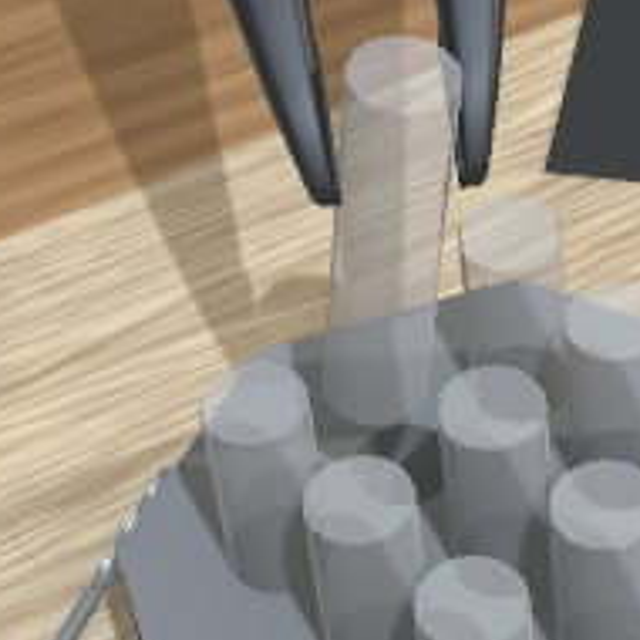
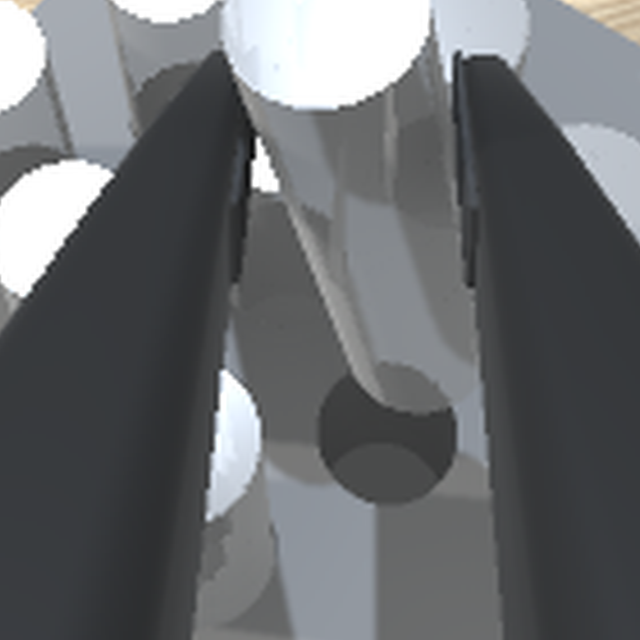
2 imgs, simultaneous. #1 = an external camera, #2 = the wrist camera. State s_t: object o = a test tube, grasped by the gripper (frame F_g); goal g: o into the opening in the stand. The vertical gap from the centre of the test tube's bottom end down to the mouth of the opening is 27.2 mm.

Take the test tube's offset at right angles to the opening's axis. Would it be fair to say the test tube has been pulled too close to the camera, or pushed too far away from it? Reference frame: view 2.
pushed

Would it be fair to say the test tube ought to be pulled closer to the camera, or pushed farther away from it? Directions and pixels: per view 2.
pulled

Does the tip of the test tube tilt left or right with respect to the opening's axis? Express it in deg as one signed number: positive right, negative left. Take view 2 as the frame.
9

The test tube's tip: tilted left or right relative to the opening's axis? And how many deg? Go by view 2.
9° right

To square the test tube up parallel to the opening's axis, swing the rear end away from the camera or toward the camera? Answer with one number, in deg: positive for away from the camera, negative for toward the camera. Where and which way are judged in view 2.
1

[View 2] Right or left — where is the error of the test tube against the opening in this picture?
Right

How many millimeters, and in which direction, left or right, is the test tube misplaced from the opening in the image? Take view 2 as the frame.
3.6 mm, right
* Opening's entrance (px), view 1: (404, 464)
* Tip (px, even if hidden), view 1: (374, 389)
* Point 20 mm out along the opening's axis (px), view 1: (395, 399)
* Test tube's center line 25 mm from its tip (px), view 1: (382, 299)
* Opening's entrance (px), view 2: (387, 431)
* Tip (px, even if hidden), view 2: (420, 340)
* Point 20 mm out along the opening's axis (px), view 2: (390, 381)
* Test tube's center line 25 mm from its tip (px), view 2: (397, 262)
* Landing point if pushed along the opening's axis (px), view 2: (413, 412)
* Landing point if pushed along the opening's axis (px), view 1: (386, 478)

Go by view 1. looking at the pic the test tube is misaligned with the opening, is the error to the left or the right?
to the left

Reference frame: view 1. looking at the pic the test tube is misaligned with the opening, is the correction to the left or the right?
to the right
